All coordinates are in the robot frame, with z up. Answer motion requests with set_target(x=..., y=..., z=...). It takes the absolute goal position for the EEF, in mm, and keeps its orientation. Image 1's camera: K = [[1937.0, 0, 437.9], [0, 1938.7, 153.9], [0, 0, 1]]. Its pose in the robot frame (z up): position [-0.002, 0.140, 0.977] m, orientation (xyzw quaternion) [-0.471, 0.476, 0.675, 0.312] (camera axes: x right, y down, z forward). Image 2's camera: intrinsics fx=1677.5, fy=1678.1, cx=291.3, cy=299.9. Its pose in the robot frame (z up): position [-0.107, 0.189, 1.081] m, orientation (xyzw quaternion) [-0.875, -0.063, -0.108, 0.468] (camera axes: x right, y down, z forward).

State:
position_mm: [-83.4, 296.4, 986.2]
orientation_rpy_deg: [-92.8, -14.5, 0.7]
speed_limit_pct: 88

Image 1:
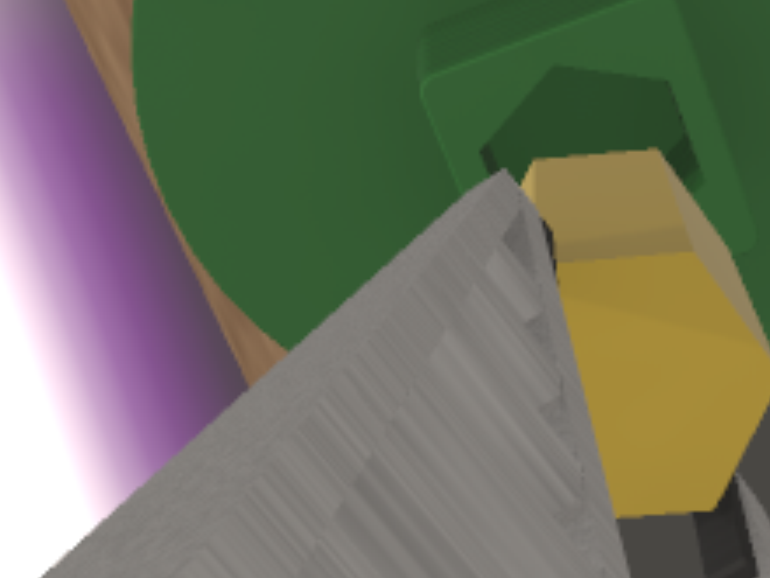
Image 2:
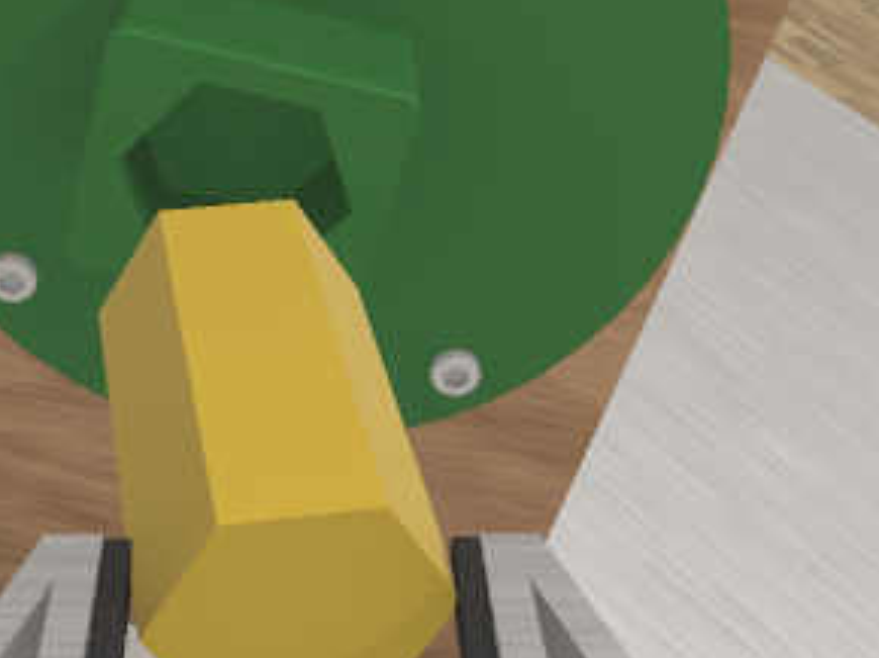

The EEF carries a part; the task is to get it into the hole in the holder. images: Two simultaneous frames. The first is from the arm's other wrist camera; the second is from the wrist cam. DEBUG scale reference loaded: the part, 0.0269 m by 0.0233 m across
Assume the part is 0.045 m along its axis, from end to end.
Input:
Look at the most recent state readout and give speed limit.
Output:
88%
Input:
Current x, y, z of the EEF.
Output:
[-83.4, 296.4, 986.2]
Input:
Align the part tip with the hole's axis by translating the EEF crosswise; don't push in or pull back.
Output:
set_target(x=-83.3, y=296.4, z=984.6)
